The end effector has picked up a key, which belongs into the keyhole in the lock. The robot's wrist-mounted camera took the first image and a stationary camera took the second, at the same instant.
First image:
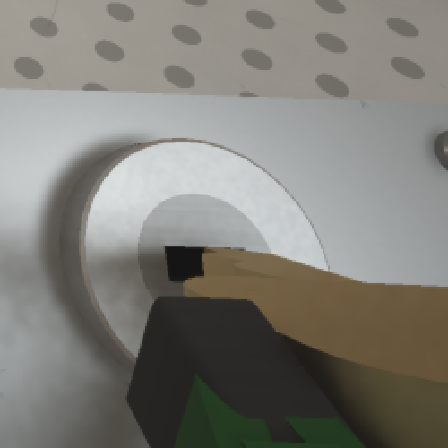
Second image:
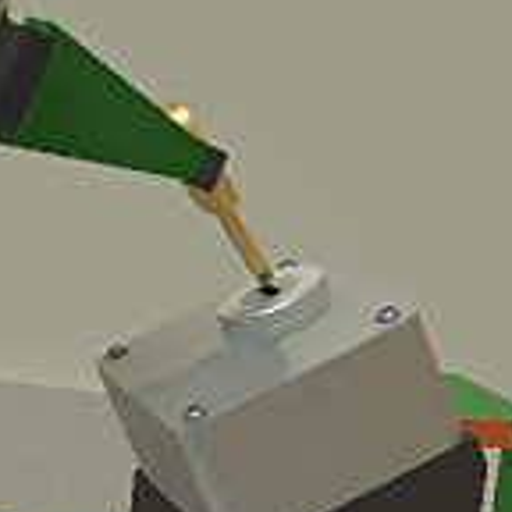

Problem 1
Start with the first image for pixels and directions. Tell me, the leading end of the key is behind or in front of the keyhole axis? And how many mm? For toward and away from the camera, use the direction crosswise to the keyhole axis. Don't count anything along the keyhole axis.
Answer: 0.0 mm
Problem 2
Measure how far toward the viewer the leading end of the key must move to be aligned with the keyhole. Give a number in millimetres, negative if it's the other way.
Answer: 0.0
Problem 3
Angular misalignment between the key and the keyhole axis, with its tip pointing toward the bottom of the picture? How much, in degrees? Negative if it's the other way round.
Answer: -8
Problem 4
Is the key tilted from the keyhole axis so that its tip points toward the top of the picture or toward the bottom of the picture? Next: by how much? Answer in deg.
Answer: Up, 8 degrees
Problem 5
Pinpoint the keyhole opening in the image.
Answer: (206, 264)
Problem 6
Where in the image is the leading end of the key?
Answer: (217, 262)
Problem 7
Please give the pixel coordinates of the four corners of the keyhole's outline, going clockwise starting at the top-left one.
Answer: (163, 245), (243, 248), (250, 284), (169, 281)
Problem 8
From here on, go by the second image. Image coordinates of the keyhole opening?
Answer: (269, 290)
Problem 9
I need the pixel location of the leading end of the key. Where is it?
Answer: (266, 282)
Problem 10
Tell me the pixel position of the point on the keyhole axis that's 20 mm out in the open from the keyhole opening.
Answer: (234, 206)
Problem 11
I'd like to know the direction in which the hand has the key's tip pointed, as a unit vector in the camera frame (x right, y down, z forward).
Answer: [0.53, 0.82, 0.22]
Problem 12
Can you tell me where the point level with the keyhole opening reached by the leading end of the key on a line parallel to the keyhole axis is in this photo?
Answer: (270, 290)
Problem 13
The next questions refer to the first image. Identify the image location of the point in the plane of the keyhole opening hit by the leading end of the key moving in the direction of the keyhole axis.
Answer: (206, 261)
